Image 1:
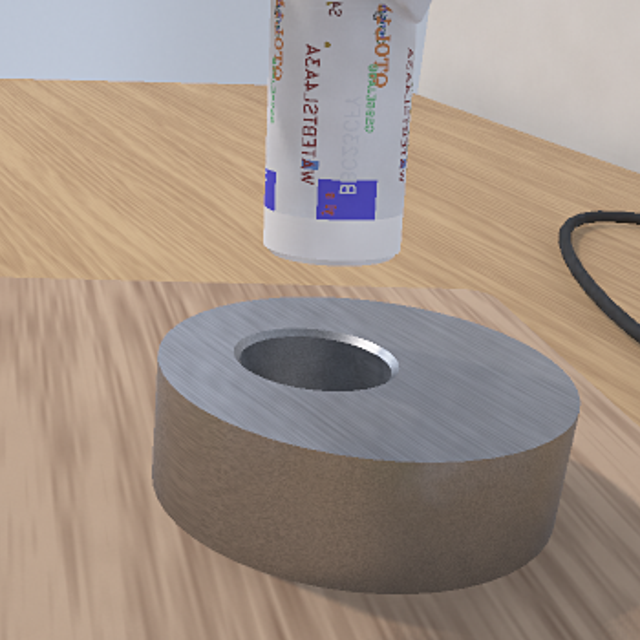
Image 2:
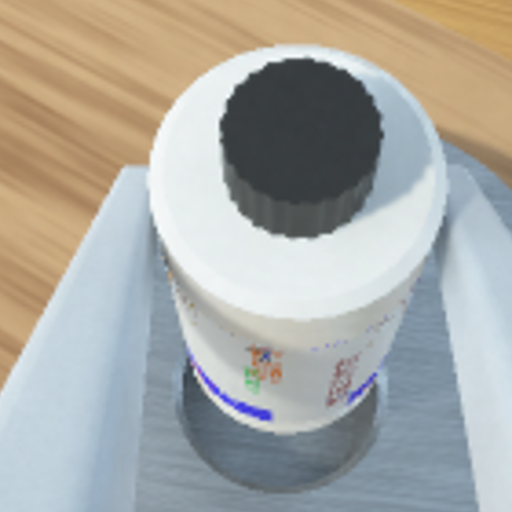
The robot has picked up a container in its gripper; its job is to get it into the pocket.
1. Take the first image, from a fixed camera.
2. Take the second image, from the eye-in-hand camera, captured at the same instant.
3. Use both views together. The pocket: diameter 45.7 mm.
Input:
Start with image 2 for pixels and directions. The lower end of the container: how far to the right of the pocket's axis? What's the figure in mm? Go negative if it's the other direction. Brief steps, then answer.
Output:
Leading end at (286, 339), pocket at (281, 388)
Gap along the axis ≈ 31.5 mm
Pushed straight in, it lands at (271, 373)
Its miss has a component of 10.5 px left
Scale that way ≈ 4.34 px/mm
Offset = 10.5 / 4.34 = 2.4 mm
So: -2.4

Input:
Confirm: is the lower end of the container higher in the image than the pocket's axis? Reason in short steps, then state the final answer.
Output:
Leading end at (286, 339), pocket at (281, 388)
Gap along the axis ≈ 31.5 mm
Pushed straight in, it lands at (271, 373)
Its miss has a component of 14.9 px toward the top of the picture
Scale that way ≈ 4.2 px/mm
Offset = 14.9 / 4.2 = 3.5 mm
So: Yes

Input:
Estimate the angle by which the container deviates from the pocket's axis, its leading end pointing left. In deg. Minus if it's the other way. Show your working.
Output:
Leading end at (286, 339)
50 mm back along its center line: (292, 260)
If it were straight, that would be at (321, 262)
The difference has a component of 28.7 px left
At about 6.17 px/mm, that's 28.7 / 6.17 = 4.7 mm
Its rear end leans asin(4.7 / 50) = 5° that way, so its leading end points right
So: -5

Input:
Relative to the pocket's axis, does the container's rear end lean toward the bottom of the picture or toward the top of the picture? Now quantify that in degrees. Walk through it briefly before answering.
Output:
Leading end at (286, 339)
50 mm back along its center line: (292, 260)
If it were straight, that would be at (321, 262)
The difference has a component of 2.1 px toward the top of the picture
At about 5.87 px/mm, that's 2.1 / 5.87 = 0.4 mm
Its rear end leans asin(0.4 / 50) = 0° that way
So: 0°
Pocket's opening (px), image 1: (316, 357)
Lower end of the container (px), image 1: (331, 252)
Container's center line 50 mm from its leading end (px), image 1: (340, 72)
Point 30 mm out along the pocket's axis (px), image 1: (327, 261)
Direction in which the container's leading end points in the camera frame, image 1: [-0.05, 0.93, 0.36]
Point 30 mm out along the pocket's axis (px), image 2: (297, 358)
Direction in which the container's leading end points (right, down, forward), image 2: [0.01, 0.49, 0.87]
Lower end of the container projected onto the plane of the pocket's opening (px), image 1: (319, 353)
